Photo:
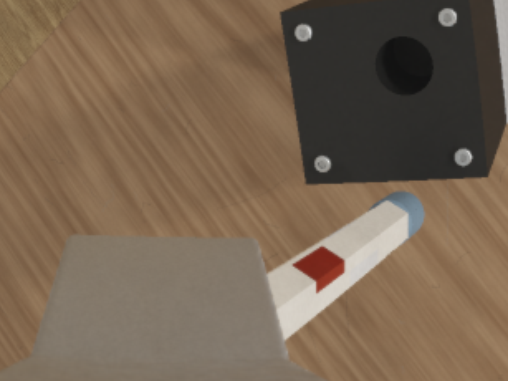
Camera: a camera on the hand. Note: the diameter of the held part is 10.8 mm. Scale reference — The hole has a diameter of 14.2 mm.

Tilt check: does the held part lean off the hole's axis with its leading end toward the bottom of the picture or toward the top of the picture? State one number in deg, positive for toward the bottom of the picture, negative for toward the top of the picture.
10.1

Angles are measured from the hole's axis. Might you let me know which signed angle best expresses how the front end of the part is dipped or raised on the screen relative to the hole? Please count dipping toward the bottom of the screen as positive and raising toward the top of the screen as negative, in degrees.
+10.1°

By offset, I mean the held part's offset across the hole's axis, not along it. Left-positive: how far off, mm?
-5.1 mm

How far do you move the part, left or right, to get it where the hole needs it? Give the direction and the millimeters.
5.1 mm left
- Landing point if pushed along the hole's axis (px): (413, 195)

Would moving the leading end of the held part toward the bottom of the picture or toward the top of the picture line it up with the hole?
Up
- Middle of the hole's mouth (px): (403, 66)
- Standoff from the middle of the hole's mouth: 11.8 mm
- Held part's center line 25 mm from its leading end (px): (372, 235)
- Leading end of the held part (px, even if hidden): (402, 213)
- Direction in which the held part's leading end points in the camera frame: [0.52, -0.04, 0.85]
